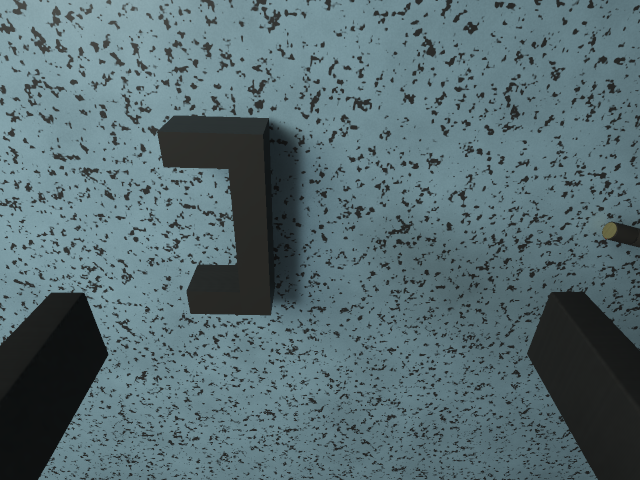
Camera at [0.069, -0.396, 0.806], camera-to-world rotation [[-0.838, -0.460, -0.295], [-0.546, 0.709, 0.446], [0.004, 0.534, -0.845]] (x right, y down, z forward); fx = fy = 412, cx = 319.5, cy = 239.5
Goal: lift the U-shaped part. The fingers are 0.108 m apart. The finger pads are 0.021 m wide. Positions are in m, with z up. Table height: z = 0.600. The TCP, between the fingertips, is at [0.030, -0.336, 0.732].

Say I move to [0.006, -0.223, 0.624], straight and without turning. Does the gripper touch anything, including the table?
No
